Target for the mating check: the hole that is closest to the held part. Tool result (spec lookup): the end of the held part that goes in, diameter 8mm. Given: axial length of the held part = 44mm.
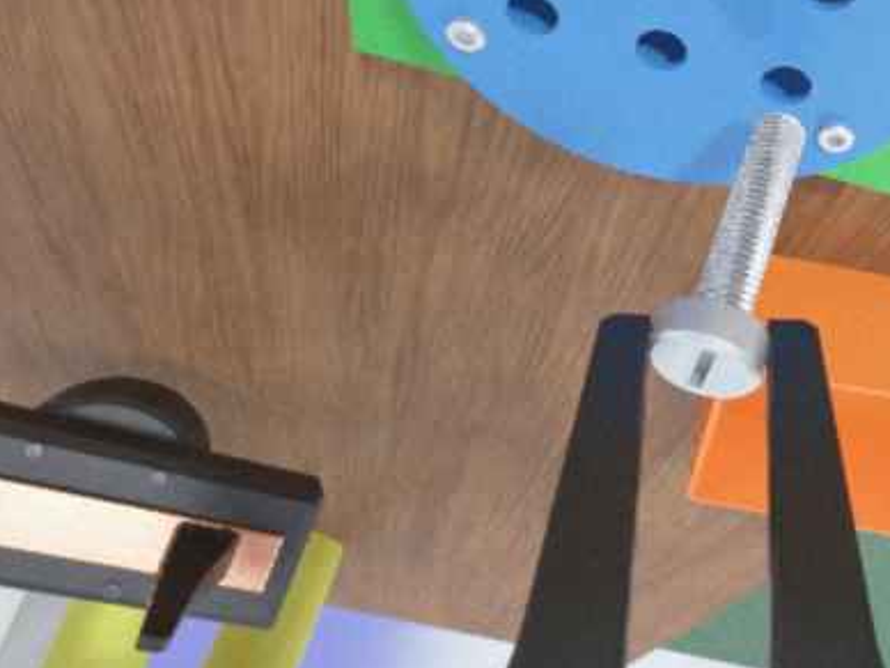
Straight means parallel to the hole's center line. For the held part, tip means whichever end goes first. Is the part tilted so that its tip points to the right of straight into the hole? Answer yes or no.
yes
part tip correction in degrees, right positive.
-8
